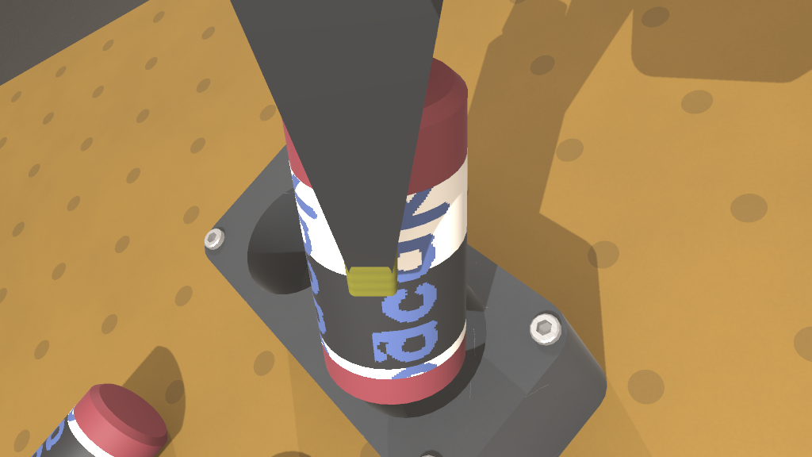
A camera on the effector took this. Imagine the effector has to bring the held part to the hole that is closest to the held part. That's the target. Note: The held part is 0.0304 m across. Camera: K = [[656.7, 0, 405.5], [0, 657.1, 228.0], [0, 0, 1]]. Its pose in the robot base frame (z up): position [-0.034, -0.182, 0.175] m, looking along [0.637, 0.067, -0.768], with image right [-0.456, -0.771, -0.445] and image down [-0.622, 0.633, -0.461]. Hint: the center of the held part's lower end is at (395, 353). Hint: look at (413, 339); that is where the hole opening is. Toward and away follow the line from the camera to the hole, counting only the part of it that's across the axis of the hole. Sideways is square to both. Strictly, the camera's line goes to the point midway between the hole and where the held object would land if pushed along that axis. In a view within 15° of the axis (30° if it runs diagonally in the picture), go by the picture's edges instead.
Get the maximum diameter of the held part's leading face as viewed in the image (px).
121 px
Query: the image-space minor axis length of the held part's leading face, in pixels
90 px
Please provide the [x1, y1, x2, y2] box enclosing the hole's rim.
[347, 269, 486, 417]
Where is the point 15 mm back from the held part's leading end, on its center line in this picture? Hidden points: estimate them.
(391, 302)
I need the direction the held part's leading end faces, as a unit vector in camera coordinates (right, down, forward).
[0.05, 0.80, 0.59]
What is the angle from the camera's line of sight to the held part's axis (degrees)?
43 degrees
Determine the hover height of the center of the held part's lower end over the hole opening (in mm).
9 mm
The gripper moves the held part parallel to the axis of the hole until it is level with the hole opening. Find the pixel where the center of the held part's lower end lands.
(413, 366)
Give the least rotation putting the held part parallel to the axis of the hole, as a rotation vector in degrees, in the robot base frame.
[-31, -9, 0]
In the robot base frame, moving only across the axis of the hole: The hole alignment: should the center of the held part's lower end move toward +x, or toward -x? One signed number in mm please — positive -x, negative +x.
-6
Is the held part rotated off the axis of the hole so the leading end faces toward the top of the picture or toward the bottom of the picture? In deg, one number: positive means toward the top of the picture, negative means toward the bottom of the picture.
-32
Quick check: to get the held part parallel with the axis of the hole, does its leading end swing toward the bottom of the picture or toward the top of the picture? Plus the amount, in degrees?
Up, 32 degrees
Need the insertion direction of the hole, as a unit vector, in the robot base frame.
[0.00, 0.00, -1.00]
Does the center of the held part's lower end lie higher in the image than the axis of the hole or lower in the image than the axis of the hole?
Lower
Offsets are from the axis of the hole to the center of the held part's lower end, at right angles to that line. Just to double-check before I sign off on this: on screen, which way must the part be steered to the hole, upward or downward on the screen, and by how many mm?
Upward, 5 mm
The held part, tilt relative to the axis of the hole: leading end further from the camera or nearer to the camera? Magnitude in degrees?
Further, 2 degrees
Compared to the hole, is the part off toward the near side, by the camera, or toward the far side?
Toward the near side, 4 mm.
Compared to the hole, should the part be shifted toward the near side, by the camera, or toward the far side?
Toward the far side, 4 mm.
